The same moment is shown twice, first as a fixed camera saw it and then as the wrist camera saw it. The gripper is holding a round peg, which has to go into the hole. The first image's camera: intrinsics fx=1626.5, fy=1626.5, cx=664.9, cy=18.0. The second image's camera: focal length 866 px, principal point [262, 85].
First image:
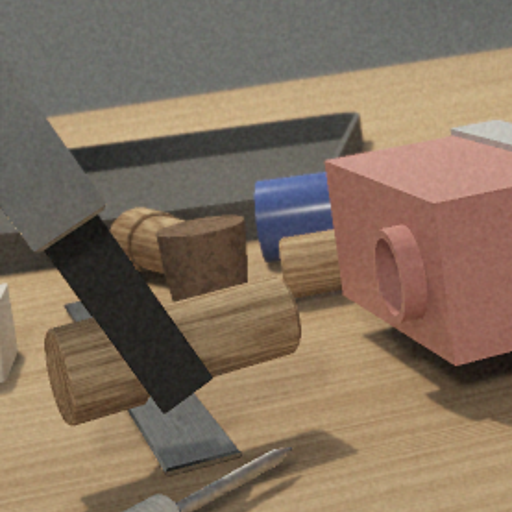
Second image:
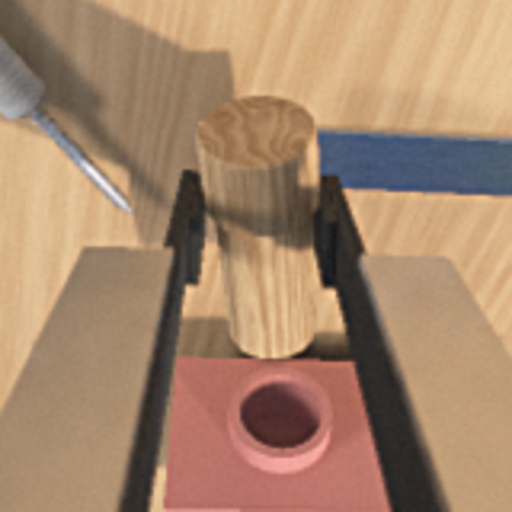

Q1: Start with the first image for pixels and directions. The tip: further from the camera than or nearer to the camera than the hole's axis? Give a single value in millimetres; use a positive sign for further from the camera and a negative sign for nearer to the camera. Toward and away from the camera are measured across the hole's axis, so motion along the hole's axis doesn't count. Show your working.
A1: The first image: tip at [287, 313], hole at [388, 276]
The second image: tip at [273, 326], hole at [280, 410]
Let g be the gap along the axis, d the offset away from the first image's camera, and s the offset downward in the first image
s ≈ 3.0 mm
In the first image it looks 24.6 mm out along the axis: 0.96 g + 0.27 d = 24.6
In the second image it looks -3.3 mm across the axis (right is positive): 0.94 d - 0.34 s = -3.3
Solving: g = 26.3 mm, d = -2.4 mm
Final answer: -2.4
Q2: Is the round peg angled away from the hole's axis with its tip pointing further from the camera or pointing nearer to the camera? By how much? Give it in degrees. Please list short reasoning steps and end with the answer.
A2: If it were straight, the round peg would be seen about 78° from end-on
It's seen about 72° from end-on
Its back end leans 78 - 72 = 6° nearer to the camera, so its tip points further from the camera
Final answer: Further, 6°
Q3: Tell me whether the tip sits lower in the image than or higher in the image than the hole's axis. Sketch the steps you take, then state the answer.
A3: Tip at [287, 313], hole at [388, 276]
Gap along the axis ≈ 26.3 mm
Pushed straight in, it lands at [393, 288]
Its miss has a component of 12.5 px toward the bottom of the picture
Scale that way ≈ 4.13 px/mm
Offset = 12.5 / 4.13 = 3.0 mm
Final answer: Lower
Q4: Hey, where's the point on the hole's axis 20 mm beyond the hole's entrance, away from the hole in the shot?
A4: [308, 295]
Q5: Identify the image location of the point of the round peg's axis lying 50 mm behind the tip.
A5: [70, 374]
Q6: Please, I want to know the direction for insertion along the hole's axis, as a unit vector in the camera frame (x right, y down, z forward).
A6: [0.88, -0.15, 0.46]
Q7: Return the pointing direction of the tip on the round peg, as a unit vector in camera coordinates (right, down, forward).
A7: [0.82, -0.17, 0.55]
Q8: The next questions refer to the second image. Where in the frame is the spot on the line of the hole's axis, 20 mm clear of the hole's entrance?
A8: [286, 354]
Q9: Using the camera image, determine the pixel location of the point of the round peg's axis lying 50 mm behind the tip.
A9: [257, 140]
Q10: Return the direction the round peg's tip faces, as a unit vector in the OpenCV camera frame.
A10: [0.07, 0.83, 0.56]
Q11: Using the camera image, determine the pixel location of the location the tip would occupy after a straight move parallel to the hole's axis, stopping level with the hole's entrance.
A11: [267, 401]
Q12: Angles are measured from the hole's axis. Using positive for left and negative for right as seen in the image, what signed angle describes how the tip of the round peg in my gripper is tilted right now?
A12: -6°
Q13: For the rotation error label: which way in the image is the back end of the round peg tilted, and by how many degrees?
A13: Left, 6°
